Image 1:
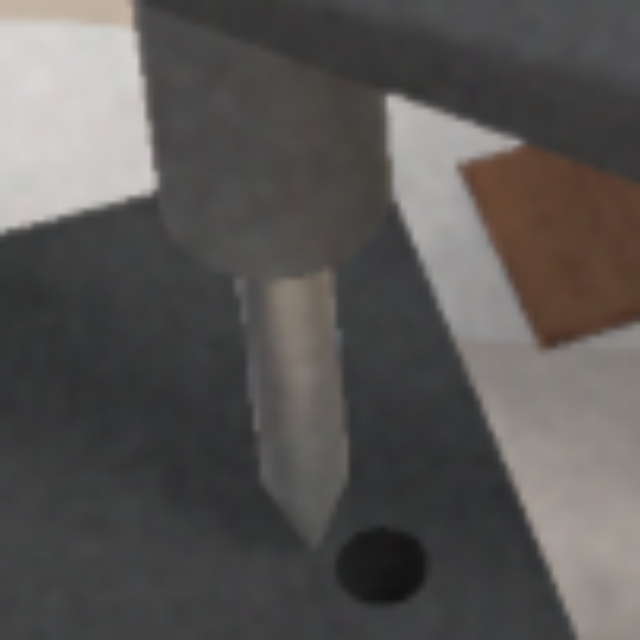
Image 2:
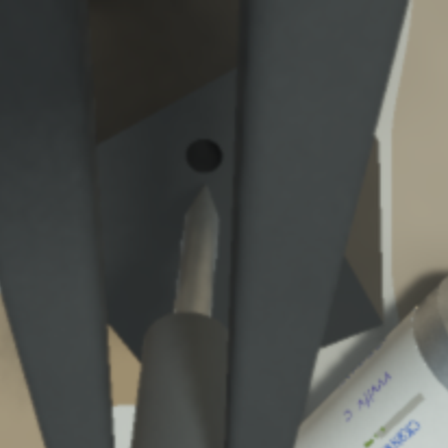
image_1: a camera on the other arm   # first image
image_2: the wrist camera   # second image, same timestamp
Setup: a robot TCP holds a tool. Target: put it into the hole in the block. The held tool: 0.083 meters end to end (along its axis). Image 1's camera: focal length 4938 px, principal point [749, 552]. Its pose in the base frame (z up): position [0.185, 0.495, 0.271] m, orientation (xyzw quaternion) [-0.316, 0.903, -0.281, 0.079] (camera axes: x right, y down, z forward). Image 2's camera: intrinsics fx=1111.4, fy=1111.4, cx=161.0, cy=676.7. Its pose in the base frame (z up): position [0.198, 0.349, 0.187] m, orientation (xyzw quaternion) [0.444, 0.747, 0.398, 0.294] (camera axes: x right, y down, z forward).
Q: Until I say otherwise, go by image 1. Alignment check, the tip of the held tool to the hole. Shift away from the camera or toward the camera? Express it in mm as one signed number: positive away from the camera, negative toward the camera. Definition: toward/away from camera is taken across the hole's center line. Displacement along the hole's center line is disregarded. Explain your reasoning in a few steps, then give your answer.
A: Image 1: tip at [312, 543], hole at [381, 566]
Image 2: tip at [205, 187], hole at [204, 156]
Let g be the gap along the axis, d the offset away from image 1's camera, and s the offset to the right in image 1
s ≈ -3.7 mm
In image 1 it looks 1.4 mm out along the axis: 0.55 g + 0.83 d + 0.01 s = 1.4
In image 2 it looks 0.6 mm across the axis (right is positive): -0.93 d - 0.36 s = 0.6
Solving: g = 1.4 mm, d = 0.8 mm
Final answer: -0.8
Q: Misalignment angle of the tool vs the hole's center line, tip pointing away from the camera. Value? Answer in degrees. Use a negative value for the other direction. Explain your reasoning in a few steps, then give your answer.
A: If it were straight, the tool would be seen about 34° from end-on
It's seen about 34° from end-on
Its rear end leans 34 - 34 = 0°
Final answer: 0
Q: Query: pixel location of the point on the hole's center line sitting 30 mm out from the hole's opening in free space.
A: [365, 229]
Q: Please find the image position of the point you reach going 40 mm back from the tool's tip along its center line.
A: [263, 69]
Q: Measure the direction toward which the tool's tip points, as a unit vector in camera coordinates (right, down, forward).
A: [-0.01, 0.56, 0.83]
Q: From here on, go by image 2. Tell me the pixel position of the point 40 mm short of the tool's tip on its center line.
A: [183, 400]
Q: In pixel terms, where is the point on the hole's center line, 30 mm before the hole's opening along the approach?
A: [188, 305]
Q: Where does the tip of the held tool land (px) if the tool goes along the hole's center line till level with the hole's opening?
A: [205, 180]
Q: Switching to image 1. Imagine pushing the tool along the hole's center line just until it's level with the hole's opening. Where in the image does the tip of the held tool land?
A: [313, 558]
